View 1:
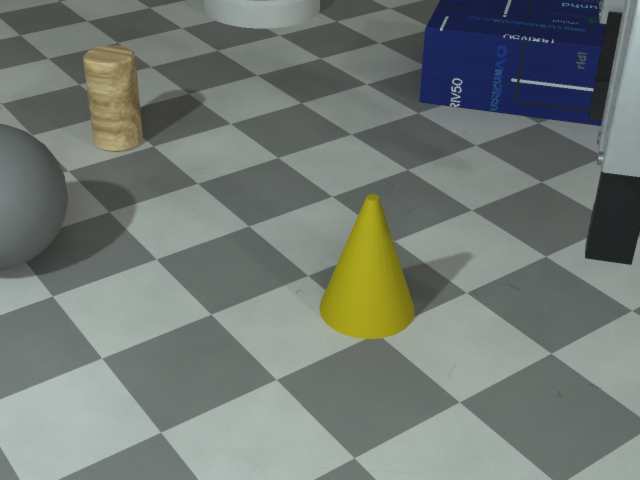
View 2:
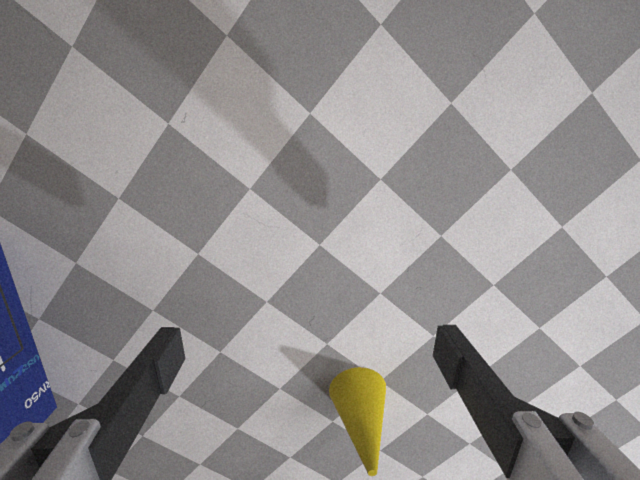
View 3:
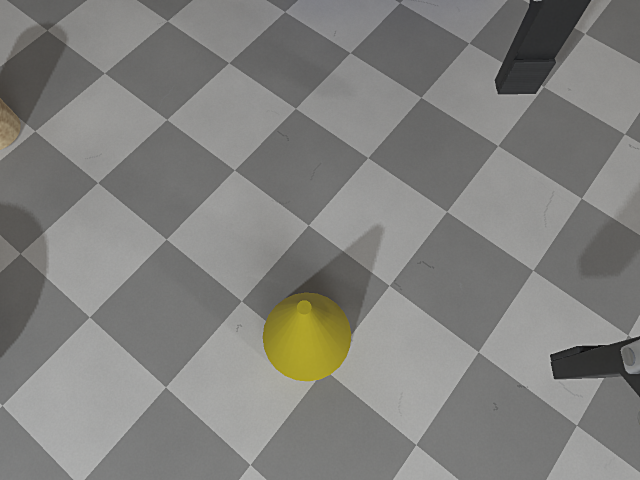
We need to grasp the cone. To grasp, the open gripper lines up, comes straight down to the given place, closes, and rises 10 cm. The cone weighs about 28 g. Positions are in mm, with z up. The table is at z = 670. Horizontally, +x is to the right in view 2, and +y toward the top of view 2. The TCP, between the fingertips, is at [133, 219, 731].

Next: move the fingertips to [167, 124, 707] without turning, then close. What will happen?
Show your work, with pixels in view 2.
Open fingertips: [279, 441] and [453, 437]
Their height above the table: 37 mm
Way in: clear.
The fingers overlap it by 21 mm from their tips.
Width at the pads: 17 mm
Once gripped, the pads press on it about 20° from head-on.
Weight: about 28 g
Center of mass: [361, 409], 1 mm horizontally from the middle of where it's gripped
The pads can hold that.
Answer: It's held firmly, and lifts cleanly.

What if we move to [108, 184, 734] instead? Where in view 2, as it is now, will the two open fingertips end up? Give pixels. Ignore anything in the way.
[137, 410] and [374, 406]

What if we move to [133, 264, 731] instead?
[164, 246] and [449, 246]

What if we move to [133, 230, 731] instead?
[179, 322] and [437, 320]
